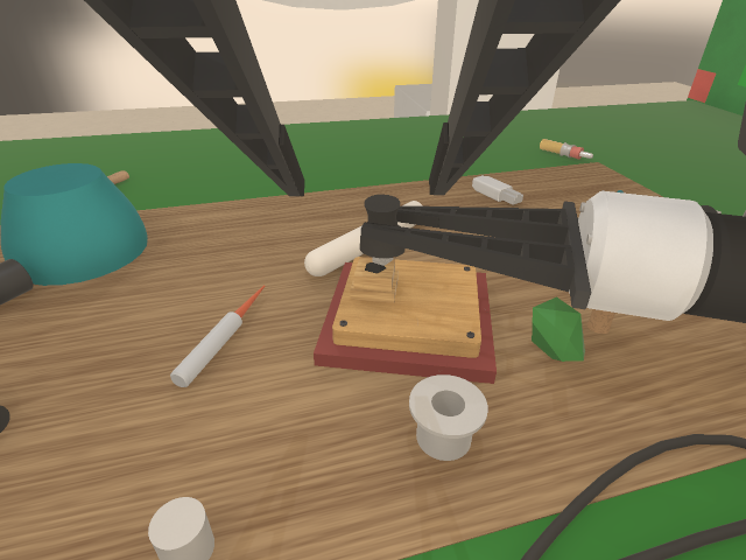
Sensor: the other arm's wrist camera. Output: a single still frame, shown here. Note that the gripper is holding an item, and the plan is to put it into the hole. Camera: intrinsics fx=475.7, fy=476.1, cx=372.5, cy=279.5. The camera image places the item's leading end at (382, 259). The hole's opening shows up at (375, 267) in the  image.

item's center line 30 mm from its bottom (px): (382, 214)
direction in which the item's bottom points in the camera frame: [0.02, 0.76, 0.65]
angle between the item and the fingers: 90°
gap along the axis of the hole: 4.9 mm
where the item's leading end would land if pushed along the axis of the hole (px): (382, 266)

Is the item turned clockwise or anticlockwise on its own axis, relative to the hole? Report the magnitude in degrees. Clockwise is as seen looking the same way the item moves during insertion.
clockwise, 1°

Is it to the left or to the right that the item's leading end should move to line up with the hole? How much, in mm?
left, 4.0 mm

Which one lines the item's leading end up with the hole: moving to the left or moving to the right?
left

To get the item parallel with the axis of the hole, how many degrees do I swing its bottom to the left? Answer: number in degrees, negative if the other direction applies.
1

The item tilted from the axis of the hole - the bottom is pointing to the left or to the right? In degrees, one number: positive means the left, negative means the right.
-1

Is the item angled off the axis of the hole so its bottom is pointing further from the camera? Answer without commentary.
yes

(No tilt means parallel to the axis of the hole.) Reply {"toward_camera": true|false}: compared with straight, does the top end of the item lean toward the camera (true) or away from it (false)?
{"toward_camera": true}

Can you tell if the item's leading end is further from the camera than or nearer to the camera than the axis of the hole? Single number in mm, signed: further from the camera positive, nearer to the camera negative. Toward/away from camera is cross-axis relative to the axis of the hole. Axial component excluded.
1.1
